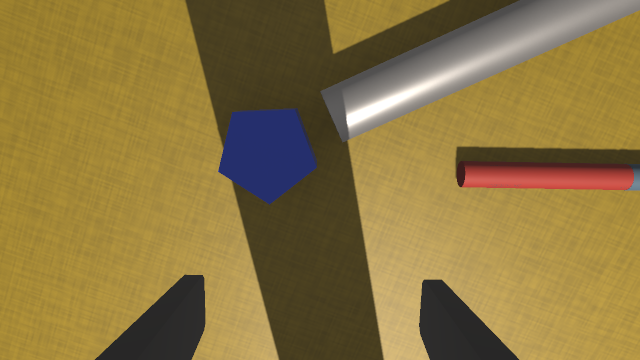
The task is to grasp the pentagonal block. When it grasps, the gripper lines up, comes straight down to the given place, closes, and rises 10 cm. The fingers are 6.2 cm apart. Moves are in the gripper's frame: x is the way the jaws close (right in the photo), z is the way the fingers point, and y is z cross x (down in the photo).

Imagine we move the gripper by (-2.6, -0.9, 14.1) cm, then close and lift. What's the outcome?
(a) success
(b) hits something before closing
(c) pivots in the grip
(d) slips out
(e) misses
a

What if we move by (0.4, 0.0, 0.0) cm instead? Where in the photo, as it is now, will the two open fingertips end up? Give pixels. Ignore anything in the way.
(217, 300) and (433, 304)

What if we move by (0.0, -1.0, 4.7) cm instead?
(234, 221) and (394, 224)

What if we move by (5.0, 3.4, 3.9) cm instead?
(360, 337) and (518, 340)

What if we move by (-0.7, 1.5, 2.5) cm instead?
(205, 307) and (381, 310)

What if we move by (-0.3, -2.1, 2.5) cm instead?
(212, 205) and (398, 209)
